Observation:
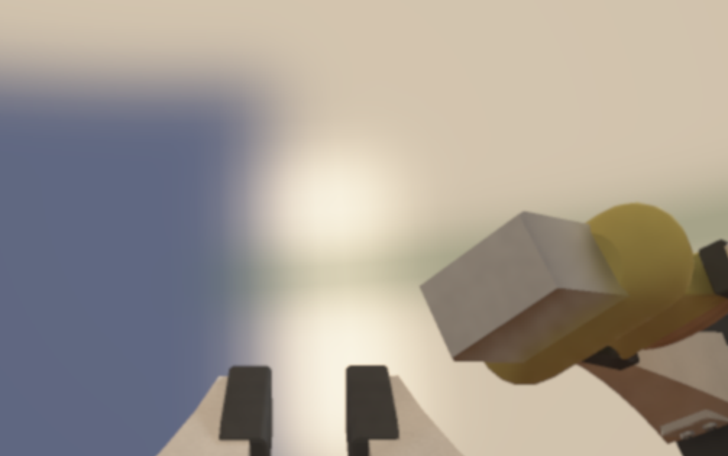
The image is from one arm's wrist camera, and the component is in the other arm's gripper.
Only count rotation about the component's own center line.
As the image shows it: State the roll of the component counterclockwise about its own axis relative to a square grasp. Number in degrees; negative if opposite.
+7
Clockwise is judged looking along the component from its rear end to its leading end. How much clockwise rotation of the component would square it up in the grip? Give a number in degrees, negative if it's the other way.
-7
